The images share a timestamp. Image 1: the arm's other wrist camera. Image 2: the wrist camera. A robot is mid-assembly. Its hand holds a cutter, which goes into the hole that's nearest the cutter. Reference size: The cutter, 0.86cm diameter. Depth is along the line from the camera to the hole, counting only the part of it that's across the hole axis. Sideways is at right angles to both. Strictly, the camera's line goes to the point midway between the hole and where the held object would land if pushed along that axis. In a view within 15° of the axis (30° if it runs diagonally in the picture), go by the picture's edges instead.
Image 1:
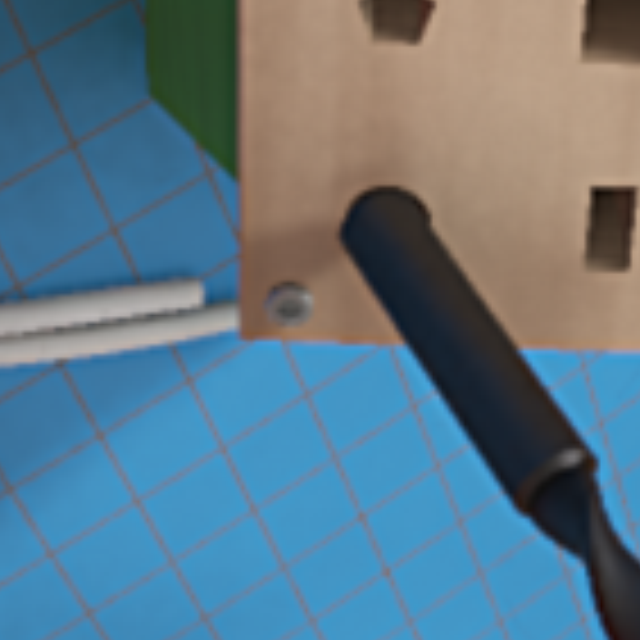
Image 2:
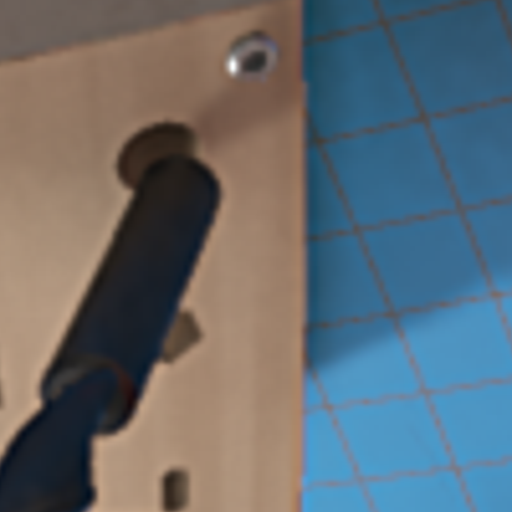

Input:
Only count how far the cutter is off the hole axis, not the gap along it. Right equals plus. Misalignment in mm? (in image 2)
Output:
0.7 mm

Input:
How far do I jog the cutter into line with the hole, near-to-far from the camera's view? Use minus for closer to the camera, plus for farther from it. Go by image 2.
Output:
-2.5 mm

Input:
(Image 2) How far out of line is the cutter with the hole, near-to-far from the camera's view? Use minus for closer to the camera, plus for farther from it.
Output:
+2.5 mm

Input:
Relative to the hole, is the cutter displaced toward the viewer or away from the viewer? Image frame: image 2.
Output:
Away from the viewer

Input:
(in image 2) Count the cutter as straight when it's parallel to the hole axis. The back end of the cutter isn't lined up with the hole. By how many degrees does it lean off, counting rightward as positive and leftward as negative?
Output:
-22°

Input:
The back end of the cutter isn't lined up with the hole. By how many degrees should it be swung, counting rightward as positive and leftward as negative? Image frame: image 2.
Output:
+22°

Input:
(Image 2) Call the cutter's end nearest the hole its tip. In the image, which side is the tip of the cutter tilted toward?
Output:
Right

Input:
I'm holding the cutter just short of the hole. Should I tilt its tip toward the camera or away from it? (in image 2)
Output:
Toward the camera.

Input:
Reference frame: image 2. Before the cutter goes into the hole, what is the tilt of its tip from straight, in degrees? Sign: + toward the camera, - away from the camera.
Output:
-19°

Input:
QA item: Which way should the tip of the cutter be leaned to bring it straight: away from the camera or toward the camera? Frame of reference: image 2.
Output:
The tip should be leaned 19° toward the camera.
